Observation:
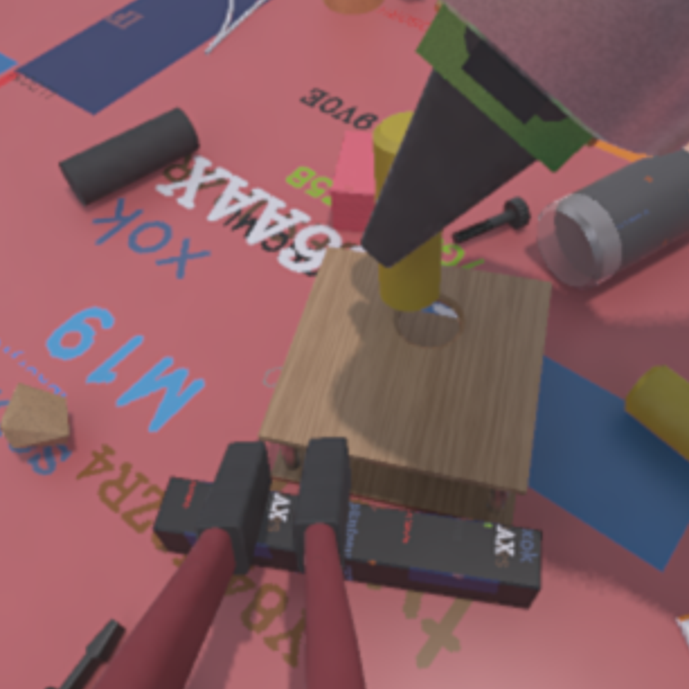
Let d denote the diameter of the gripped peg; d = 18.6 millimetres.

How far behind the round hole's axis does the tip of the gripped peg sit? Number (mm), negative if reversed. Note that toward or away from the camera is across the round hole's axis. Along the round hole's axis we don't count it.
6.1

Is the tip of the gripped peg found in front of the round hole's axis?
no

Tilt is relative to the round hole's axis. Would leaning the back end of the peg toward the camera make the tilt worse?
No

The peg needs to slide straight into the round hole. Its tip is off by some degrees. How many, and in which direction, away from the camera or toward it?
7 degrees, toward the camera.

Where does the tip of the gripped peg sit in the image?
(409, 295)

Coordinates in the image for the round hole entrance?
(429, 319)

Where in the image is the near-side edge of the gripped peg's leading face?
(408, 311)

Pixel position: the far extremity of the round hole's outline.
(430, 295)

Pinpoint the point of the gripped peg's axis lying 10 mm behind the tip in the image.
(409, 270)

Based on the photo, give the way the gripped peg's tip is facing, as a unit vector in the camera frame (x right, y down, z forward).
[0.05, 0.66, 0.75]

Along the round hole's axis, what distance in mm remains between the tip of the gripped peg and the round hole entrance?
3.8 mm

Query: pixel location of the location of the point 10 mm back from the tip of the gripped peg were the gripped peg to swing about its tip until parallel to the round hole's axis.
(410, 273)

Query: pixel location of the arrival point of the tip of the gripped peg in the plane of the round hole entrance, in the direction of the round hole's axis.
(409, 302)

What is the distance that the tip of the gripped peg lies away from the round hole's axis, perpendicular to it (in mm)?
8.9 mm
